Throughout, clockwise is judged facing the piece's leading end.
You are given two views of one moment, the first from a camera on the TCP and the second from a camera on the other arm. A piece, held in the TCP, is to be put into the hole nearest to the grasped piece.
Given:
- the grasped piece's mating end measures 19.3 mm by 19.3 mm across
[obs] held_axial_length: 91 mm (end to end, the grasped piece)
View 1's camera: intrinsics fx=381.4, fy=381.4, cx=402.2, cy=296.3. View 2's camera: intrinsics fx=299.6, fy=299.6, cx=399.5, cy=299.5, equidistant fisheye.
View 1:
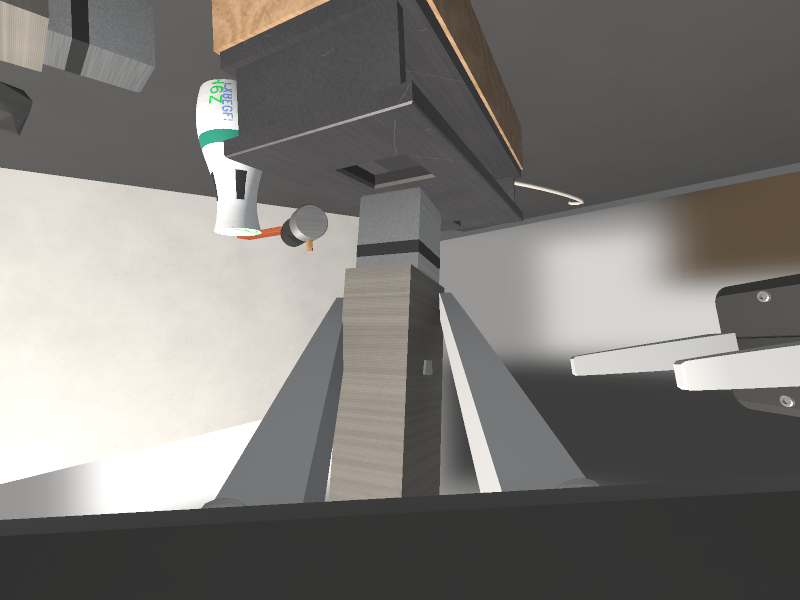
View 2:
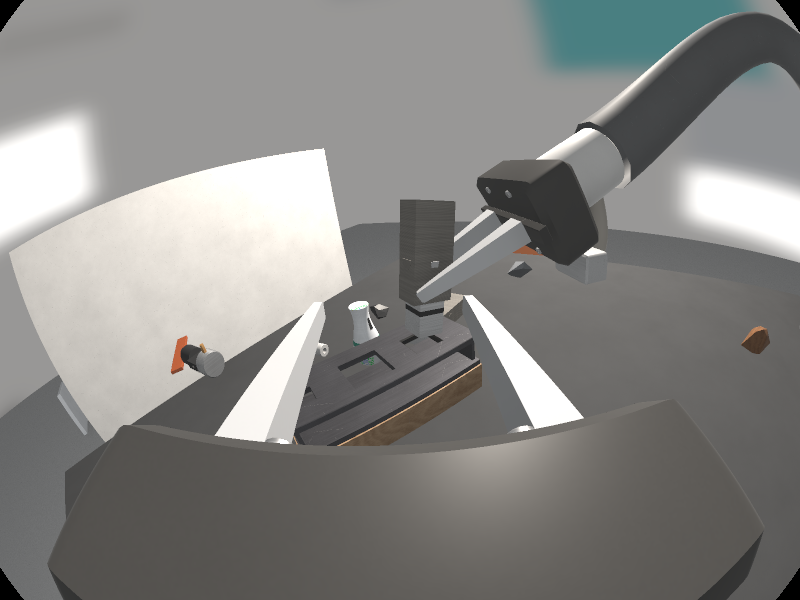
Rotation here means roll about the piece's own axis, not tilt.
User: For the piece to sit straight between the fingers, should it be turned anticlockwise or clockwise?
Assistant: Anticlockwise

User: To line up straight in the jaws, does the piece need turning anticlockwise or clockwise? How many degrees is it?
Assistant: 23.6° anticlockwise

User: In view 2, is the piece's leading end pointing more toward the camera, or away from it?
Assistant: Away

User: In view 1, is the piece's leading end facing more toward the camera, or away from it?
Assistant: Away
